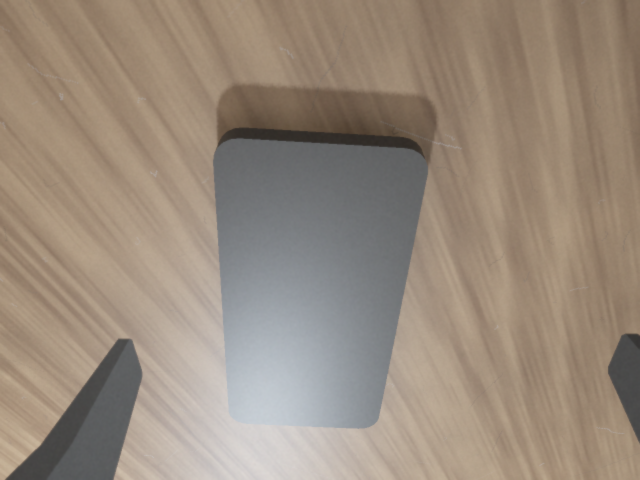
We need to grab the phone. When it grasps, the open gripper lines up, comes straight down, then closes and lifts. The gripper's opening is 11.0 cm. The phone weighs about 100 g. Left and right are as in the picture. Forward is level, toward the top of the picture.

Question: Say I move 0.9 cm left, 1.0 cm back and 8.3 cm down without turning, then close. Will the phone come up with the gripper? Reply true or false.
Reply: false
